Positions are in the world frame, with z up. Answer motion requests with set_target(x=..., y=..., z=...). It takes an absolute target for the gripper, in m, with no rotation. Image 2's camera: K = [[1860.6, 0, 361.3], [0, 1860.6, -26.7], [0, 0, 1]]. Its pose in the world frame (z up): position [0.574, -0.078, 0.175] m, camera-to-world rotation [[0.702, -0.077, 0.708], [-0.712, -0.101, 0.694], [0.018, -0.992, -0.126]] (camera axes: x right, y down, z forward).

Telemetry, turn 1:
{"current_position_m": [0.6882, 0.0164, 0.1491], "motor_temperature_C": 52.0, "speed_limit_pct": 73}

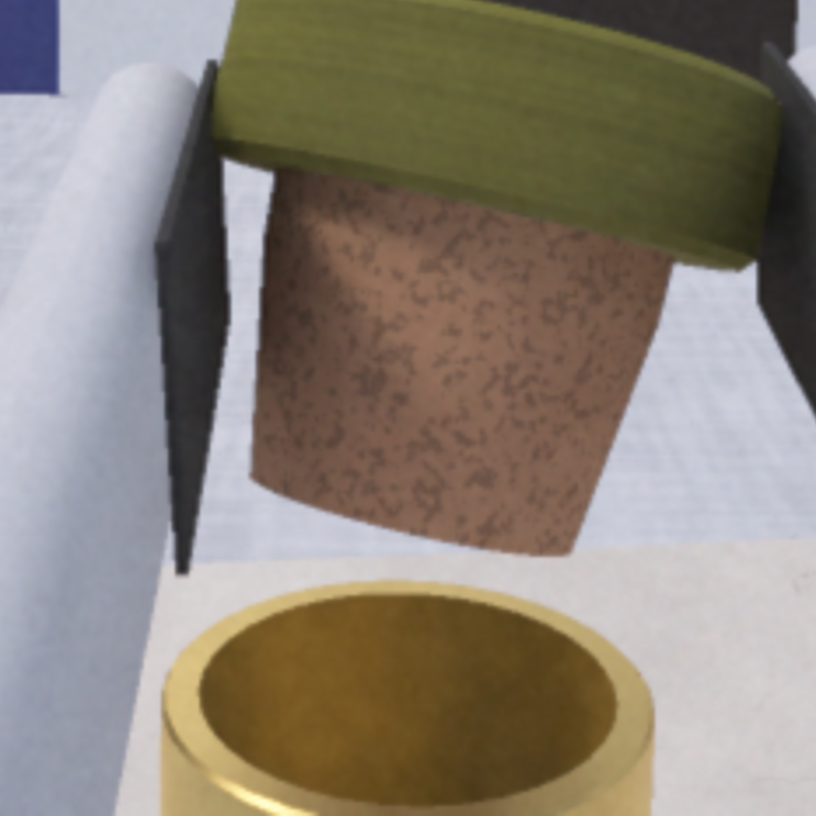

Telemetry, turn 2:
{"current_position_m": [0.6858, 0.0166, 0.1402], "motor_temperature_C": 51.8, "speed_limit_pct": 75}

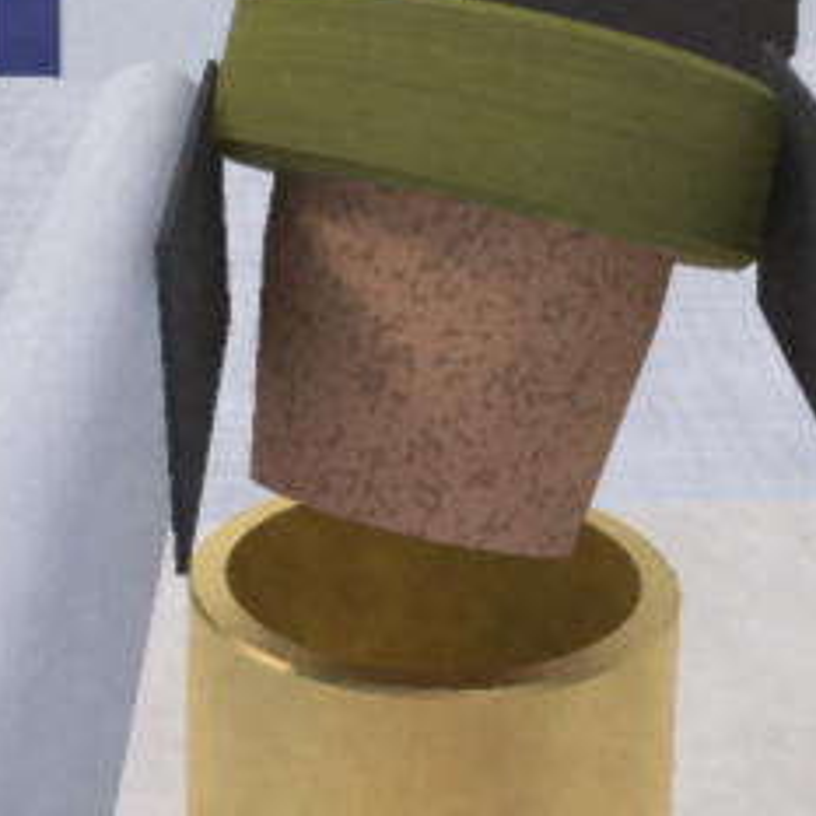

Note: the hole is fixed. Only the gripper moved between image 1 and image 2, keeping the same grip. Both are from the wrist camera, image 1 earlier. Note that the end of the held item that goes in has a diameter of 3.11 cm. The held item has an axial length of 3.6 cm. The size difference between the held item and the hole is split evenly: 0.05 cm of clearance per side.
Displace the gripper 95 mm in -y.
set_target(x=0.6858, y=-0.0784, z=0.1402)
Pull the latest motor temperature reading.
51.8 C
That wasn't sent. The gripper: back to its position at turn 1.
set_target(x=0.6882, y=0.0164, z=0.1491)
